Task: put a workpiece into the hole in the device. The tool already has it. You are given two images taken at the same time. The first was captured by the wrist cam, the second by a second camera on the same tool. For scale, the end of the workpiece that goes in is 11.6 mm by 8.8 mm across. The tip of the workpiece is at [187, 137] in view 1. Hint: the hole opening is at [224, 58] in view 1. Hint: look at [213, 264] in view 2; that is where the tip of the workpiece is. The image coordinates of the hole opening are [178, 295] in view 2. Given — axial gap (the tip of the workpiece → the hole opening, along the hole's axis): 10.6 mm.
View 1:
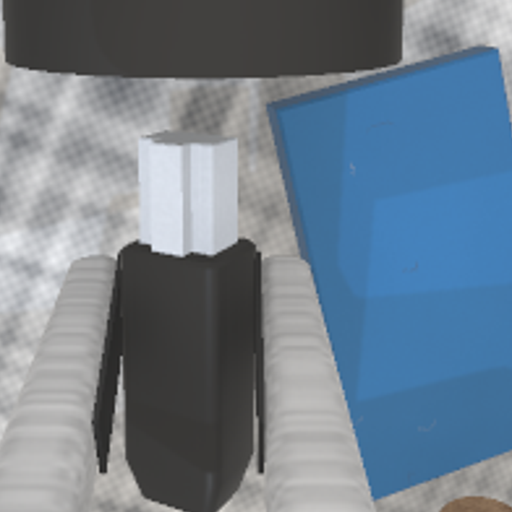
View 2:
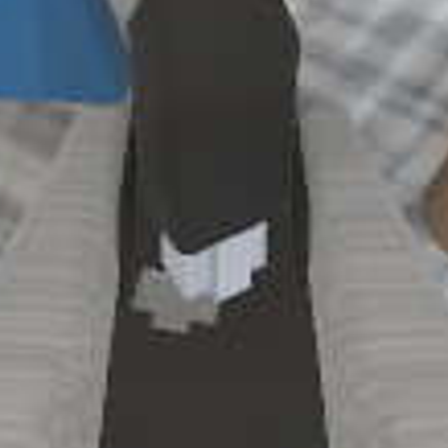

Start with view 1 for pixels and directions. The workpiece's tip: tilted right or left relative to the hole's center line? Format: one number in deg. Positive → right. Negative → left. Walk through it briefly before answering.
Tip at [187, 137]
50 mm back along its center line: [190, 476]
If it were straight, that would be at [190, 477]
The difference has a component of 0.7 px right
At about 6.95 px/mm, that's 0.7 / 6.95 = 0.1 mm
Its tail end leans asin(0.1 / 50) = 0° that way
=> 0
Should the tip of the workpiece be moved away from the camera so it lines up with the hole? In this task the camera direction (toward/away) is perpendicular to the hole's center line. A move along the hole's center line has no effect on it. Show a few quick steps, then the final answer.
View 1: tip at [187, 137], hole at [224, 58]
View 2: tip at [213, 264], hole at [178, 295]
Let g be the gap along the axis, d the offset away from view 1's camera, and s the offset to the right in view 1
s ≈ -5.0 mm
In view 1 it looks 10.7 mm out along the axis: 1.0 g - 0.09 d = 10.7
In view 2 it looks 3.9 mm out along the axis: 0.52 g + 0.85 d + 0.07 s = 3.9
Solving: g = 10.6 mm, d = -1.5 mm
=> yes
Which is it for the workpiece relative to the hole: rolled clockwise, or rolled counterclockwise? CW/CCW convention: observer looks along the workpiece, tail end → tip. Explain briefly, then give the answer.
Across its tip, its midline runs from [152, 133] to [225, 141]
Matched to the hole, that would run from [144, 139] to [229, 135]
So it's rolled about 41° counterclockwise
=> counterclockwise
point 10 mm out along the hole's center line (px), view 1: [224, 130]
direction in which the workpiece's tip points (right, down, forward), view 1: [0.00, -0.99, -0.16]
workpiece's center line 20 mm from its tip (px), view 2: [213, 175]
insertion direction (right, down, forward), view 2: [0.00, 0.72, 0.69]
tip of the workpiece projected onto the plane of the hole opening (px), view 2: [213, 305]
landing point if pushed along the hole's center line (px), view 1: [187, 59]
